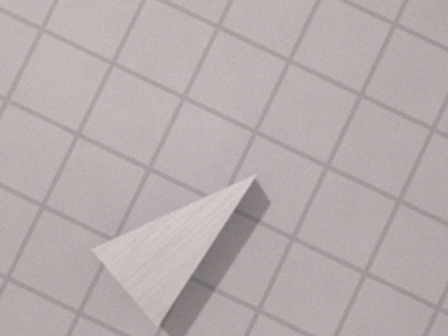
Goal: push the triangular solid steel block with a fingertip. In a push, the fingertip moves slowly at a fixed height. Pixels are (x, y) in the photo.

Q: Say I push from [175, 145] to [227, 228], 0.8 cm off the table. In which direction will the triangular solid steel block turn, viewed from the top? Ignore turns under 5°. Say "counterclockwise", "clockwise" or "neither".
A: clockwise
